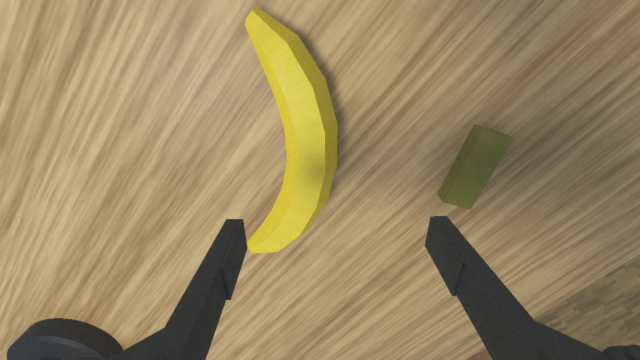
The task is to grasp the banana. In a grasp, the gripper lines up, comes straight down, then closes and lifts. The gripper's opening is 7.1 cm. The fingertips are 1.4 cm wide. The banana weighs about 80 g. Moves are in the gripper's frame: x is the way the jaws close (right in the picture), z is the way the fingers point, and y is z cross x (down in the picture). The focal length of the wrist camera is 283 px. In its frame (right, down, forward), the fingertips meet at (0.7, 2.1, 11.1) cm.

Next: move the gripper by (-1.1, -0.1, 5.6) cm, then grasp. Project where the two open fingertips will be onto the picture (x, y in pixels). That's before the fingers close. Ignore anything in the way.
(248, 173) and (373, 171)

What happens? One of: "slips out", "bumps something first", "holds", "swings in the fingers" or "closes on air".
closes on air

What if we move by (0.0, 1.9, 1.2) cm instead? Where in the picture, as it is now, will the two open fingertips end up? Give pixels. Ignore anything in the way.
(256, 253) and (411, 250)

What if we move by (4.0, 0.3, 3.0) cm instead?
(340, 199) and (483, 197)

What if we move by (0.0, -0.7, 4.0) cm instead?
(261, 173) and (401, 171)

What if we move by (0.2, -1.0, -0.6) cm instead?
(245, 219) and (444, 217)

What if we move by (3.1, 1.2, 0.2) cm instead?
(326, 252) and (494, 250)

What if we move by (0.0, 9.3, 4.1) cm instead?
(275, 311) and (382, 309)

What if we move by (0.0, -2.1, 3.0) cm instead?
(254, 155) and (411, 153)

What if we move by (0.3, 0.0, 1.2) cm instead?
(259, 216) and (424, 214)
